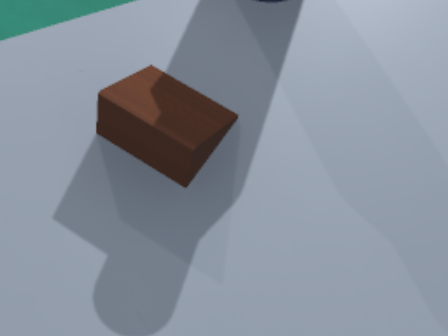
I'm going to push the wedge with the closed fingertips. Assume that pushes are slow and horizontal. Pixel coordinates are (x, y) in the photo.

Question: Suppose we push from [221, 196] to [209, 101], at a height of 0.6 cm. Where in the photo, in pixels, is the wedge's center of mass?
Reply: [162, 121]

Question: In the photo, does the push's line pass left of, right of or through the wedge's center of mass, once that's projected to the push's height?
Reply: Right of it

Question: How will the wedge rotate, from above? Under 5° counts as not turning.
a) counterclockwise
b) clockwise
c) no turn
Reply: a
